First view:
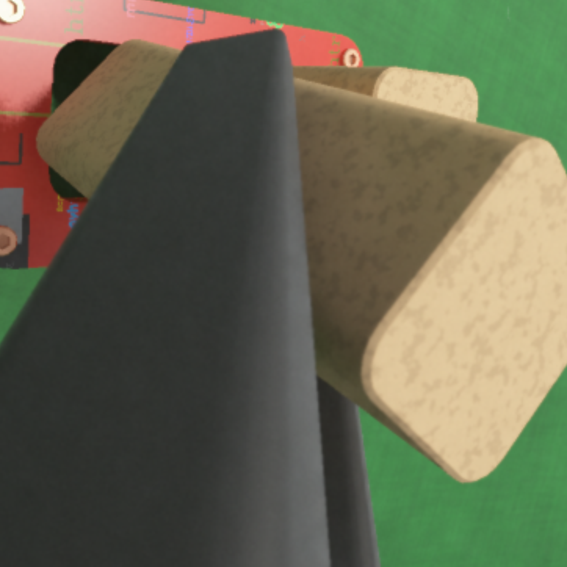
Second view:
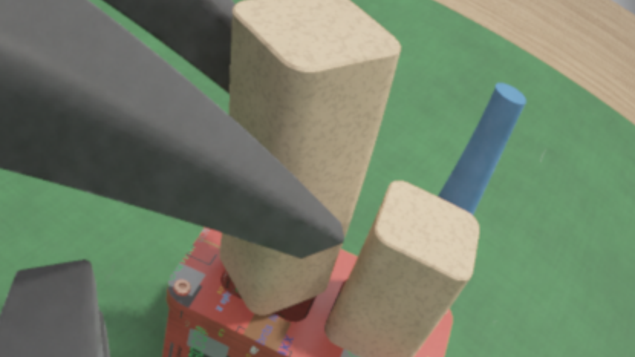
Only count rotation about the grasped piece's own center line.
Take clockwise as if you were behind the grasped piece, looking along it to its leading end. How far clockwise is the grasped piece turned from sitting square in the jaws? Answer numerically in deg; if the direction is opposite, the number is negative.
-19

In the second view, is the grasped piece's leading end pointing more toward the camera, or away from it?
Away
